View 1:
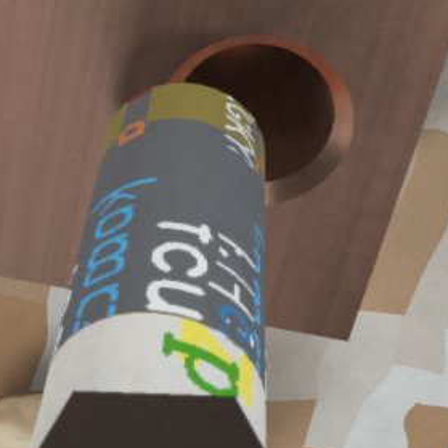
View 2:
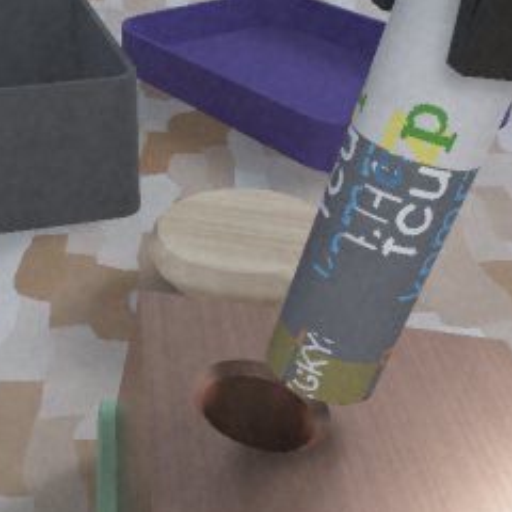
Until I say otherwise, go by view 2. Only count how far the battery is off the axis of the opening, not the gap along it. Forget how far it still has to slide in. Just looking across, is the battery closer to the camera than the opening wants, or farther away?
farther away

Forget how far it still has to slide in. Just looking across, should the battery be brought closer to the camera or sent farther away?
closer

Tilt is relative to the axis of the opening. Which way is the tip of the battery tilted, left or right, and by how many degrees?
Left, 2 degrees

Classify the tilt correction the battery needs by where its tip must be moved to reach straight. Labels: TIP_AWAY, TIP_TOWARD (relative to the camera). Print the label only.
TIP_AWAY

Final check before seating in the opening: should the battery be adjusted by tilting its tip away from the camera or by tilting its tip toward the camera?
It should be adjusted by tilting its tip 3° away from the camera.

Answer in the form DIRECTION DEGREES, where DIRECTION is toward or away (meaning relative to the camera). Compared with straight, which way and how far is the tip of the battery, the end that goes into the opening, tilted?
toward 3

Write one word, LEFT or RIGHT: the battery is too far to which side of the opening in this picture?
RIGHT
